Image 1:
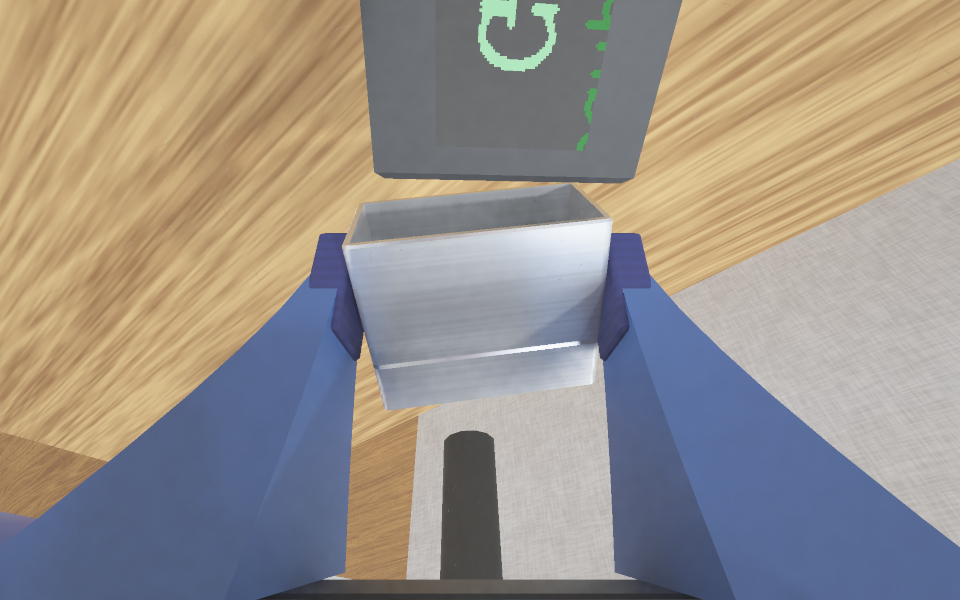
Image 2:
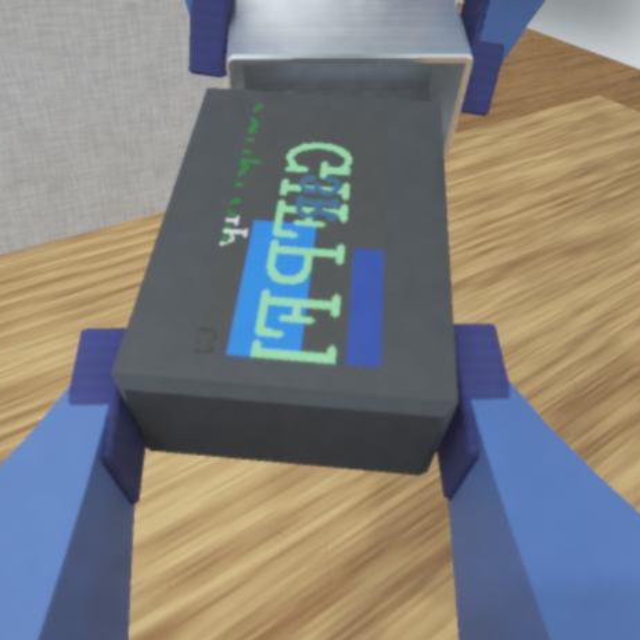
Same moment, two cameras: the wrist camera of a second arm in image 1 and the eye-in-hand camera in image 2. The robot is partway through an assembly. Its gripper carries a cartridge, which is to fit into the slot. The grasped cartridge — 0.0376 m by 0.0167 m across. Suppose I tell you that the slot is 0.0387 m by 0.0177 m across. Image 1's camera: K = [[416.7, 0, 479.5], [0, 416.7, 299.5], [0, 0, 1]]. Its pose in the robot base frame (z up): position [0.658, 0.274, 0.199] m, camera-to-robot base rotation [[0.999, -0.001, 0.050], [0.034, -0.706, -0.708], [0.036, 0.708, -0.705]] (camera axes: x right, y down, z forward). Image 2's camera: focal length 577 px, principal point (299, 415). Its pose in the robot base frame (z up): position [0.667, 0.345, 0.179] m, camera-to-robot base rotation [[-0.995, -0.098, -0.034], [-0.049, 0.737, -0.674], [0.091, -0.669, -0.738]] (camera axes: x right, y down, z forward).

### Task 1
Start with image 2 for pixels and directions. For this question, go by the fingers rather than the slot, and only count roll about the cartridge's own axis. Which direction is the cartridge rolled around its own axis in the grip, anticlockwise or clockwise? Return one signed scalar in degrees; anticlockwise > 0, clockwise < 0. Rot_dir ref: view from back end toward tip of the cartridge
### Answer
0
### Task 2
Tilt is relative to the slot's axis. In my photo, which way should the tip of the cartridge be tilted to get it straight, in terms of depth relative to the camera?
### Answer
Toward the camera
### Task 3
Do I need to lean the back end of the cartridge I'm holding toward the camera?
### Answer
No.
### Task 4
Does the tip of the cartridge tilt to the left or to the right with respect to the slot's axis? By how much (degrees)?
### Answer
6° right
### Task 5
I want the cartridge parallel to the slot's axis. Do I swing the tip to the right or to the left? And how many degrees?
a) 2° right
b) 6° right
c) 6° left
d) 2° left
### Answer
c
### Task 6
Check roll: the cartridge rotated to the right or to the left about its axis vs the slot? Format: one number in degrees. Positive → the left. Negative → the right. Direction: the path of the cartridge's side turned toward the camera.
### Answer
0
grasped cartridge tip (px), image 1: (499, 166)
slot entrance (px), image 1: (473, 209)
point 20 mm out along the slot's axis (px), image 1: (463, 74)
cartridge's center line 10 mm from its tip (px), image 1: (505, 98)
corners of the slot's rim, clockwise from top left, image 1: (364, 203), (570, 183), (605, 216), (349, 243)
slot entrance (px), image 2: (346, 113)
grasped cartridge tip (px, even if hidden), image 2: (321, 138)
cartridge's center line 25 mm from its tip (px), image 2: (308, 236)
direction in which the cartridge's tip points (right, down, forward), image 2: [0.10, -0.84, 0.53]
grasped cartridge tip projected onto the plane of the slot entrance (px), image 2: (320, 115)
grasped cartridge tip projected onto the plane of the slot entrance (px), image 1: (501, 206)
